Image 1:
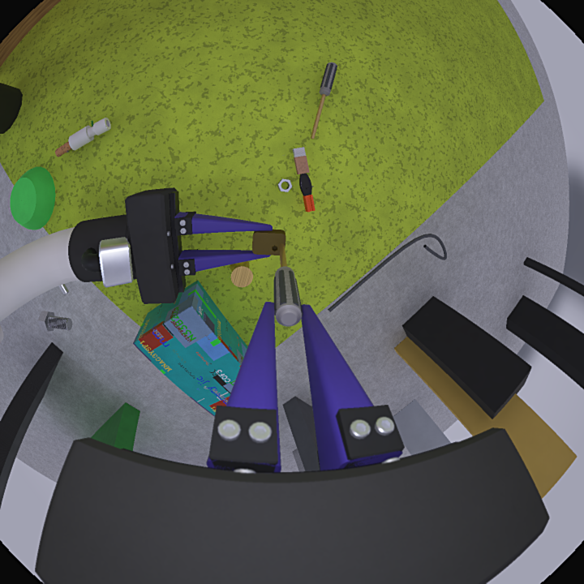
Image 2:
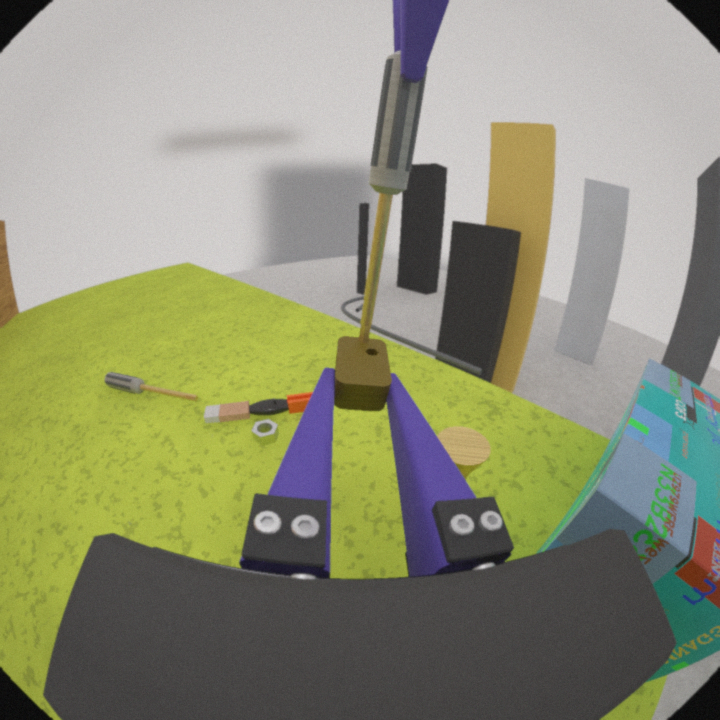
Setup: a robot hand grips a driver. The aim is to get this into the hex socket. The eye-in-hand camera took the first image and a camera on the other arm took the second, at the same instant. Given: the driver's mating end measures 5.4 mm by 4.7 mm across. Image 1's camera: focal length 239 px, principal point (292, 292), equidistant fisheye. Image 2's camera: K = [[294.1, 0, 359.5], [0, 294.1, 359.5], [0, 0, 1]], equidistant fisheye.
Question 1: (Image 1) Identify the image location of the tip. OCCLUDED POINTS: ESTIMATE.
(281, 245)
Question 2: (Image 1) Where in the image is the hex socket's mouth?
(274, 248)
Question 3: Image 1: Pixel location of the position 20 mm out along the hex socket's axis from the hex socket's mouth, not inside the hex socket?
(274, 255)
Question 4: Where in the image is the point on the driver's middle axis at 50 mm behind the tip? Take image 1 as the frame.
(283, 263)
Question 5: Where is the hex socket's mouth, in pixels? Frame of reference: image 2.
(372, 351)
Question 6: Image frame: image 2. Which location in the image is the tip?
(363, 340)
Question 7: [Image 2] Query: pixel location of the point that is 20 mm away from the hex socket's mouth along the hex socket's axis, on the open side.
(379, 314)
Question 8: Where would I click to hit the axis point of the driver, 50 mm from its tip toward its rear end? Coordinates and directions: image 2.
(379, 239)
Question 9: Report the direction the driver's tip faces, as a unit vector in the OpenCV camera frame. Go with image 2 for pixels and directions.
[-0.12, 0.78, 0.62]
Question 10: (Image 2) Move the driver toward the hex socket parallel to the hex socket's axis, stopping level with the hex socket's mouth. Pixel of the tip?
(363, 341)
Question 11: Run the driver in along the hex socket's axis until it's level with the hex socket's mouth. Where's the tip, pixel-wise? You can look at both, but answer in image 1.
(281, 245)
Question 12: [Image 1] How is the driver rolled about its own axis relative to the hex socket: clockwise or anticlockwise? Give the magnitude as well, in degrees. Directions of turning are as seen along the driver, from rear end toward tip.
Hard to tell from this view: somewhere between 6 degrees clockwise and 27 degrees anticlockwise. I'd look again from closer, or from another side.
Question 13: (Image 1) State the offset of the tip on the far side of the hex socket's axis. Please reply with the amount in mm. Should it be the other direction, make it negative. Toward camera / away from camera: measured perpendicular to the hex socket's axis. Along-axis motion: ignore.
-3.4
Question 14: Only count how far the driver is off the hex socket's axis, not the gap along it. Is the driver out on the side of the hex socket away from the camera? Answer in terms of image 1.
No
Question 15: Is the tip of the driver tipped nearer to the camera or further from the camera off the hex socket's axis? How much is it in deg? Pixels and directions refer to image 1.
Further, 1 degree
